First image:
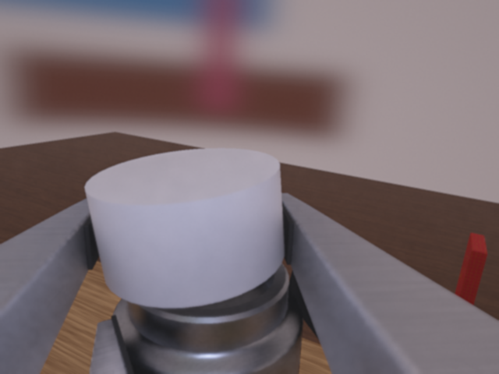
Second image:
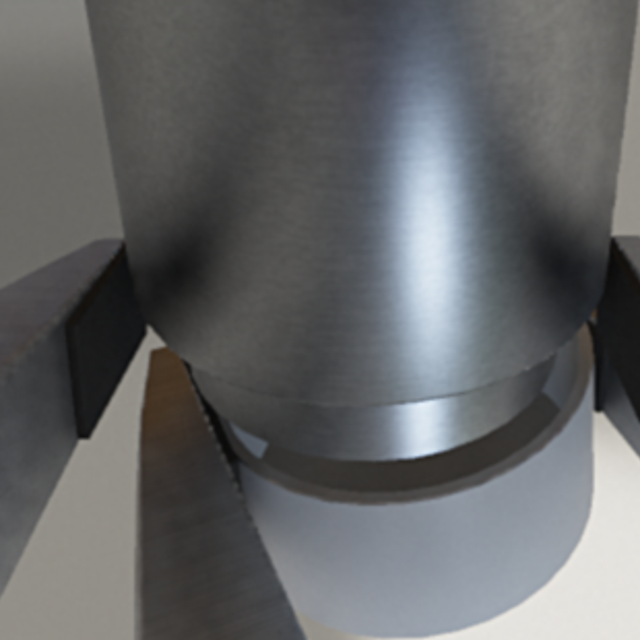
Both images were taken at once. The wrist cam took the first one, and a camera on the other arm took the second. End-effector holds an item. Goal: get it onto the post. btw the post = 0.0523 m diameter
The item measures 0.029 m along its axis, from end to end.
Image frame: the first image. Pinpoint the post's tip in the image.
(209,270)

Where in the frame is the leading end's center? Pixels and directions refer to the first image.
(196,255)

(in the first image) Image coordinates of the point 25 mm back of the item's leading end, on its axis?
(186,182)

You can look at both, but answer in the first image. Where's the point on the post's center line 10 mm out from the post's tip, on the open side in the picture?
(209,242)

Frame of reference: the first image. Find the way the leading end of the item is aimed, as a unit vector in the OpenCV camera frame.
[0.08, 0.95, 0.32]

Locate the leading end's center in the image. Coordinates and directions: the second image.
(402,354)

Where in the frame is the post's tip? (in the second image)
(377,336)

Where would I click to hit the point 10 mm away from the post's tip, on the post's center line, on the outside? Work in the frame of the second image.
(378,389)

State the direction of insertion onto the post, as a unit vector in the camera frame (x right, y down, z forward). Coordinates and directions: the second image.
[0.05, -0.85, -0.53]

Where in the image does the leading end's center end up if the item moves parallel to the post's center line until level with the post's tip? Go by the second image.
(402,326)

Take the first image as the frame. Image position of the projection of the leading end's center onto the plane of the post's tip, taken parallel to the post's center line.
(196,269)

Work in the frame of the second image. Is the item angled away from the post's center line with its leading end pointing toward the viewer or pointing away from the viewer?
toward

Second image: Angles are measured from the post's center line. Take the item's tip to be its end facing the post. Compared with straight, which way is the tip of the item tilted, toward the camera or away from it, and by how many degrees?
Toward the camera, 2°

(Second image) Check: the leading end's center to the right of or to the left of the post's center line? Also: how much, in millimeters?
right, 3.6 mm

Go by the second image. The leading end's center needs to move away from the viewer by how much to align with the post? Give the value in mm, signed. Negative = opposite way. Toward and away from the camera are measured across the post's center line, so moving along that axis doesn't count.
-2.3

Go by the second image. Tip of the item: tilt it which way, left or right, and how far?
6° to the right

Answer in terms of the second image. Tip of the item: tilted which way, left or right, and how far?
6° to the left
